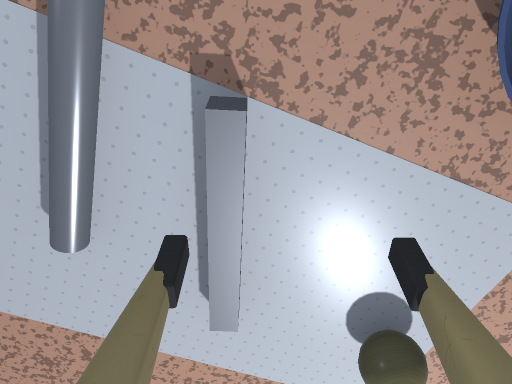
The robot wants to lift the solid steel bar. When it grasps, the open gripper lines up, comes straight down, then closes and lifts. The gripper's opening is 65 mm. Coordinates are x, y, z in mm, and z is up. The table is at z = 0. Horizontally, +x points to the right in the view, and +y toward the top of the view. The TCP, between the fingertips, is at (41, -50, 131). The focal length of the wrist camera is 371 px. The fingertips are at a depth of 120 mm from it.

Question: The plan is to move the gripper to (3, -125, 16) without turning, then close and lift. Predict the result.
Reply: It's held firmly, and lifts cleanly.

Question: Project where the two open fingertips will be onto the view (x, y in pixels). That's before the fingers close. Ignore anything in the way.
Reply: (171, 224) and (265, 225)

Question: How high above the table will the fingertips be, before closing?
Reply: 16 mm

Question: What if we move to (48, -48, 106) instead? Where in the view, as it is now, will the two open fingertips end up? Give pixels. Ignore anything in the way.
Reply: (217, 201) and (389, 202)

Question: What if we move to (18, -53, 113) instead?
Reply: (134, 221) and (310, 222)
